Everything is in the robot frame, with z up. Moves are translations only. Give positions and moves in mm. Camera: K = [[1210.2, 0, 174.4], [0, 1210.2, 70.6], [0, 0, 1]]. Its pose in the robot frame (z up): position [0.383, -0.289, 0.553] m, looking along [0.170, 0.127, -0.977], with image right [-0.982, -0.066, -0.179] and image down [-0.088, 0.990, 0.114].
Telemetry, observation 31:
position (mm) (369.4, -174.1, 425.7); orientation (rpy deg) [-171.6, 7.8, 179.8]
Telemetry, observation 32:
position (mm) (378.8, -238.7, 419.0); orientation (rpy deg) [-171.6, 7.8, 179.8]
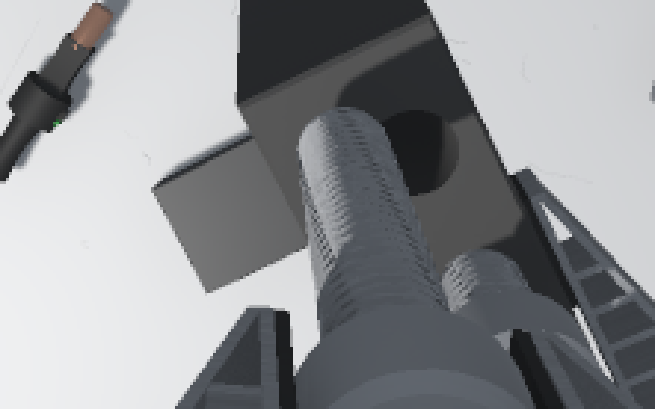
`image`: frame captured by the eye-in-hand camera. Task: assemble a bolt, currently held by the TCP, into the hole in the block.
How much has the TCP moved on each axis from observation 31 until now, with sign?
(9.4, -64.6, -6.7)
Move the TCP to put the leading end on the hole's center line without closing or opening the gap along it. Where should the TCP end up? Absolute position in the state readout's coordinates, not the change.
(365.4, -235.5, 416.7)
